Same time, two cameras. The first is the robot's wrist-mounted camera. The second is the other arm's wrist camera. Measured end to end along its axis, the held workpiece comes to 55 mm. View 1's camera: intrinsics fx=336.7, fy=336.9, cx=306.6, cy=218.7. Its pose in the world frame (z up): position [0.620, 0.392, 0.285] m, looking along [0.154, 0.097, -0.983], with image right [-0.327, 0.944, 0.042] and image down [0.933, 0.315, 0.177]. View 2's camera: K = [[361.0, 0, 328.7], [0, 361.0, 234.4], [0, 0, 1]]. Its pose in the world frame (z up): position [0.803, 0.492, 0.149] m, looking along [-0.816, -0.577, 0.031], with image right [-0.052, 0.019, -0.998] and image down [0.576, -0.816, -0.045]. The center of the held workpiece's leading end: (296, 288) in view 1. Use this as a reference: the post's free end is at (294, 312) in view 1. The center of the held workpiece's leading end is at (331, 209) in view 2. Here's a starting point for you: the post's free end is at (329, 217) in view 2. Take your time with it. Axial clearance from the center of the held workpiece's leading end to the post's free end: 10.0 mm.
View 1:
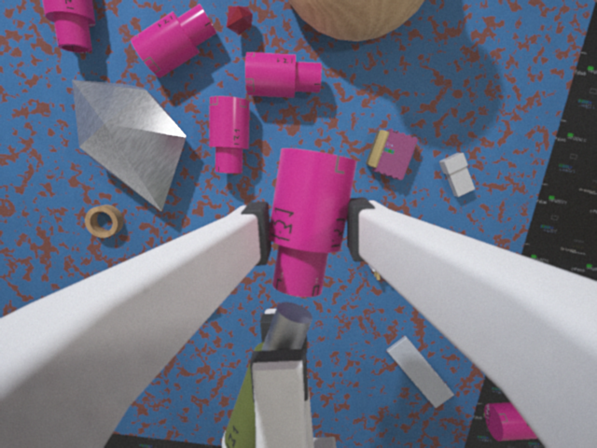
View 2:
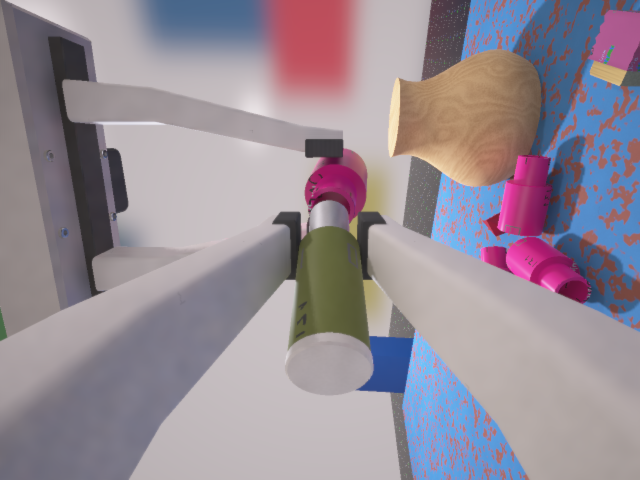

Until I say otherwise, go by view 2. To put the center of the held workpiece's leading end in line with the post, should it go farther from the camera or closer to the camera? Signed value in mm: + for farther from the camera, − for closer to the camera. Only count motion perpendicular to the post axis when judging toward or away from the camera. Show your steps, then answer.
View 2: leading end at (331, 209), post at (329, 217)
View 1: leading end at (296, 288), post at (294, 312)
Let g be the gap along the axis, d the offset away from view 2's camera, and s the offset to the right in view 2
s ≈ 0.9 mm
In view 2 it looks 3.3 mm out along the axis: 0.54 g - 0.84 d = 3.3
In view 1 it looks 9.2 mm out along the axis: 0.89 g - 0.06 d + 0.45 s = 9.2
Solving: g = 10.1 mm, d = 2.5 mm
Final answer: -2.5
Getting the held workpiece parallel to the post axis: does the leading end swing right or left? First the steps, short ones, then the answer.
Leading end at (331, 209)
50 mm back along its center line: (340, 176)
If it were straight, that would be at (330, 161)
The difference has a component of 9.5 px right
At about 1.82 px/mm, that's 9.5 / 1.82 = 5.2 mm
Its tail end leans asin(5.2 / 50) = 6° that way, so its leading end points left
Final answer: Right
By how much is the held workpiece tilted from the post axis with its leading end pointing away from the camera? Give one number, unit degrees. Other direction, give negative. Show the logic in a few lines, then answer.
Leading end at (331, 209)
50 mm back along its center line: (340, 176)
If it were straight, that would be at (330, 161)
The difference has a component of 14.1 px farther from the camera
At about 1.67 px/mm, that's 14.1 / 1.67 = 8.4 mm
Its tail end leans asin(8.4 / 50) = 10° that way, so its leading end points closer to the camera
Final answer: -10
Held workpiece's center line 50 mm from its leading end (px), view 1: (317, 167)
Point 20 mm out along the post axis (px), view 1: (310, 269)
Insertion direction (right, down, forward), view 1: [-0.33, 0.92, 0.20]
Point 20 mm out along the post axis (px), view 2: (329, 193)
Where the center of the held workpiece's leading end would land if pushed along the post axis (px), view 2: (331, 222)
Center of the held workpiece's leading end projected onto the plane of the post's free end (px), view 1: (289, 309)
